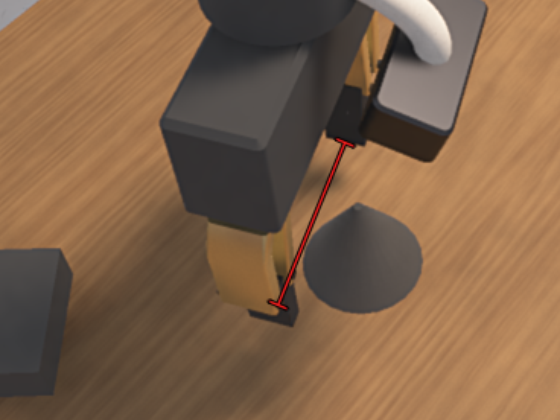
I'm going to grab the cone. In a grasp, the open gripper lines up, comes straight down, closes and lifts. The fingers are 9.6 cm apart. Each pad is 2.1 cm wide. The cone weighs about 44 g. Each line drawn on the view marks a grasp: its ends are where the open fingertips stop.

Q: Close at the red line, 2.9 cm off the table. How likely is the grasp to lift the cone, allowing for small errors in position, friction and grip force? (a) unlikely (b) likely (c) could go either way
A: a
